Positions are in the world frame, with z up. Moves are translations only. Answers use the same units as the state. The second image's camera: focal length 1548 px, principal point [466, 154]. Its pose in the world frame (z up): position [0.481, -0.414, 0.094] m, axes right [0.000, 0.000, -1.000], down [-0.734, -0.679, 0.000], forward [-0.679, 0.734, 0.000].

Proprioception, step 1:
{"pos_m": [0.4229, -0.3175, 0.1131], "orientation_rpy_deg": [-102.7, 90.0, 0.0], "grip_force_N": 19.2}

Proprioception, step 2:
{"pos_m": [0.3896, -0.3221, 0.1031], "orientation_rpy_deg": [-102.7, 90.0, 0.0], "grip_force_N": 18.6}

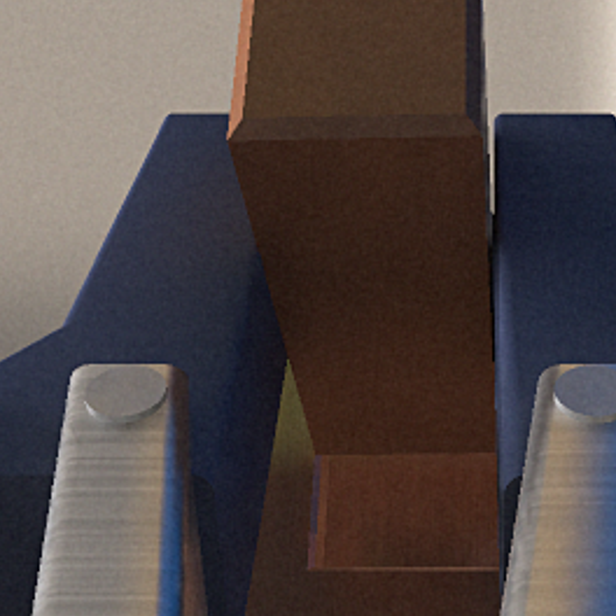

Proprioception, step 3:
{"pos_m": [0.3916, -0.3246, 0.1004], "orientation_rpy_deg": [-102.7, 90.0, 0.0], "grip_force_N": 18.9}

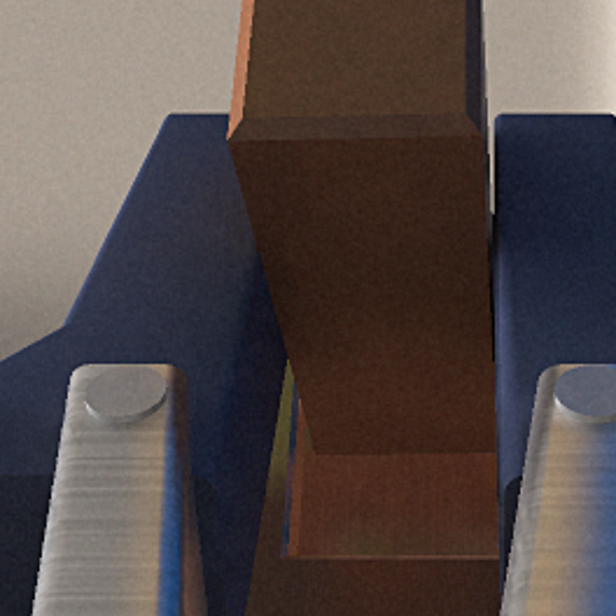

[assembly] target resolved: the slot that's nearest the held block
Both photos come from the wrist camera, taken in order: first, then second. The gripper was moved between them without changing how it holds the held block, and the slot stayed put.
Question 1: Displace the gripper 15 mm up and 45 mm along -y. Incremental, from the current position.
[0.0000, -0.0450, 0.0150]
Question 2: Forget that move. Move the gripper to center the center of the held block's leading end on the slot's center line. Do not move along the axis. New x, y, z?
[0.3909, -0.3282, 0.1007]
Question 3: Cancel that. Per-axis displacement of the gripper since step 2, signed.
[0.0020, -0.0025, -0.0027]
